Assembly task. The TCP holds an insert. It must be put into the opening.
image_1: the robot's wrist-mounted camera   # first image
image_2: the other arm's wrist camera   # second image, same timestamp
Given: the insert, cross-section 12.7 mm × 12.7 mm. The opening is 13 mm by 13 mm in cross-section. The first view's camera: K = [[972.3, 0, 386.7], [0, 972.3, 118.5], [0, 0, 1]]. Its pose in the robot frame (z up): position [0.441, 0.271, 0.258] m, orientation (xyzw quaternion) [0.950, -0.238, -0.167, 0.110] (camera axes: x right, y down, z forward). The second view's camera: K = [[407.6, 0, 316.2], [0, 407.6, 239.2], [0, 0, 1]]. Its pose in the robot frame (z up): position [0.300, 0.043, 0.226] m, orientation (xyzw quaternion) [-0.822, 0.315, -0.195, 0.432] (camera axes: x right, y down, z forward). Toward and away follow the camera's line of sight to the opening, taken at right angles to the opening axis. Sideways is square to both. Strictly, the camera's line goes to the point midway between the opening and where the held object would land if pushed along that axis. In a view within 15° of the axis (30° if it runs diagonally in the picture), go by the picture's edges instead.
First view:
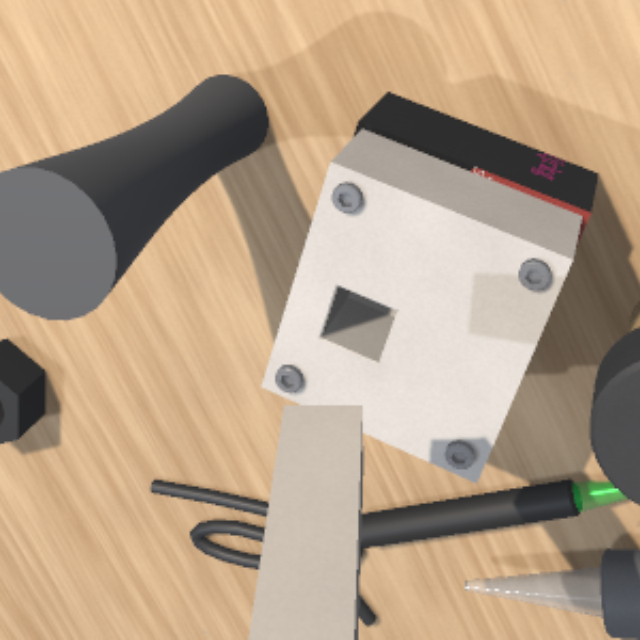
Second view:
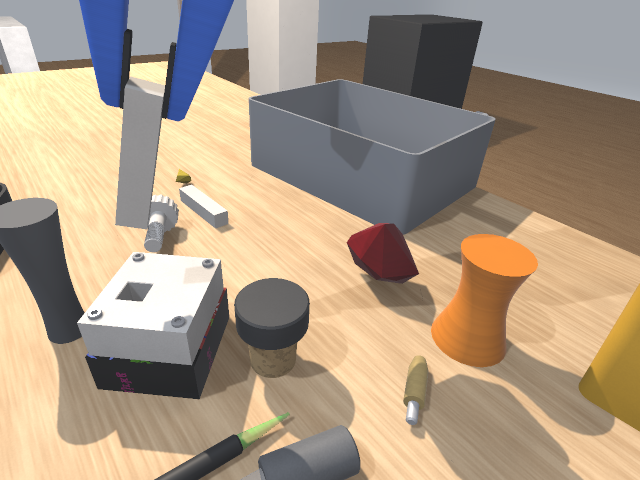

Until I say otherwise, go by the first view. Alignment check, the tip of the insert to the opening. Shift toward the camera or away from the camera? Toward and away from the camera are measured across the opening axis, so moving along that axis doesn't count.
away

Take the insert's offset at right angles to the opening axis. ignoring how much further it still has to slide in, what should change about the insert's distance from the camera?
make it farther

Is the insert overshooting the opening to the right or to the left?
right

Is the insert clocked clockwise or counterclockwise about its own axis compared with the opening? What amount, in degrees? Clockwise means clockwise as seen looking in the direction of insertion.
counterclockwise, 17°

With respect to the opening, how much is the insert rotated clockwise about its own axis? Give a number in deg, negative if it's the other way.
-17

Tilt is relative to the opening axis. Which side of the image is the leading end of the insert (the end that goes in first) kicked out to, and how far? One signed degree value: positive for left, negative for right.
16°

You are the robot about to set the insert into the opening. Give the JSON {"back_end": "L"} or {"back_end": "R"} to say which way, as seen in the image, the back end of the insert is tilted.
{"back_end": "R"}
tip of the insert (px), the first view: (324, 436)
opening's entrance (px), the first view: (358, 325)
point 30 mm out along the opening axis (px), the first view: (307, 408)
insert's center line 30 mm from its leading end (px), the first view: (310, 586)
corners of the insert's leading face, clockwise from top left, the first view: (283, 404), (362, 404), (363, 467), (286, 467)
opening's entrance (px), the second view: (134, 291)
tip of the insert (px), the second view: (133, 219)
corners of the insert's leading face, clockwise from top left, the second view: (120, 208), (150, 213), (146, 229), (115, 225)
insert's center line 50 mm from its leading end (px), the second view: (143, 113)
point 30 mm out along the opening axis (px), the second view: (121, 240)
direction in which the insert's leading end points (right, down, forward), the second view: [-0.32, 0.78, 0.54]
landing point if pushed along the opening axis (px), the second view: (149, 287)
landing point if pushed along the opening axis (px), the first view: (388, 320)
